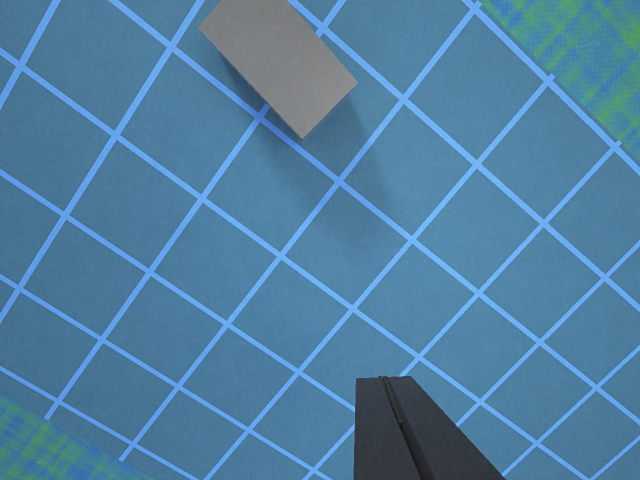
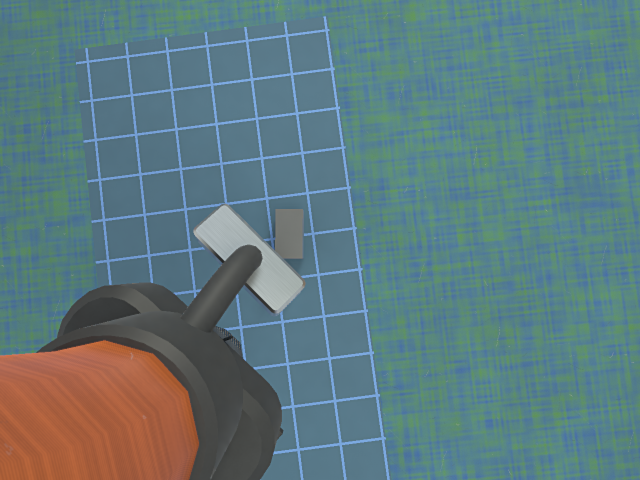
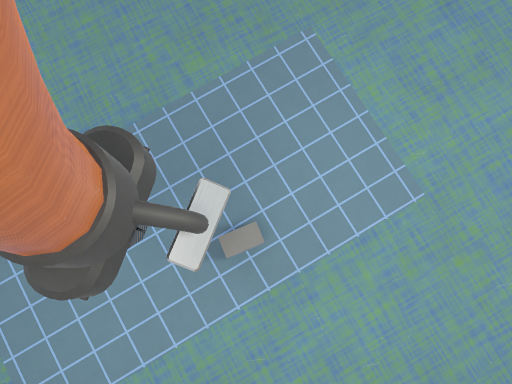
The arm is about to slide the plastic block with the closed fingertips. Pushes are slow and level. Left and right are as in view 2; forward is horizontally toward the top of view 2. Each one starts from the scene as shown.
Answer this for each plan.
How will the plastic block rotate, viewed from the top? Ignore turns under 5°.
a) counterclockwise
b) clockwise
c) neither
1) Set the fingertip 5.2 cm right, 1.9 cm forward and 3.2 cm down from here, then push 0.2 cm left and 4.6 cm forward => a
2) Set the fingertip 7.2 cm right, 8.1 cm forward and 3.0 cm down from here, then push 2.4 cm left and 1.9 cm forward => a
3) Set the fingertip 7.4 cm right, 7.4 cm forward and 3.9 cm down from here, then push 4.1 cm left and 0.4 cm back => b
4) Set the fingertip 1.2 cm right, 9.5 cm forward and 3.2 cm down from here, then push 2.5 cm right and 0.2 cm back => b
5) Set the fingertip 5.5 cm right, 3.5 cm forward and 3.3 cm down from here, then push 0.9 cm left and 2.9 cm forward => c
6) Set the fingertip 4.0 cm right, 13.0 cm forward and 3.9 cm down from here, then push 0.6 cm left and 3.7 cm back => a
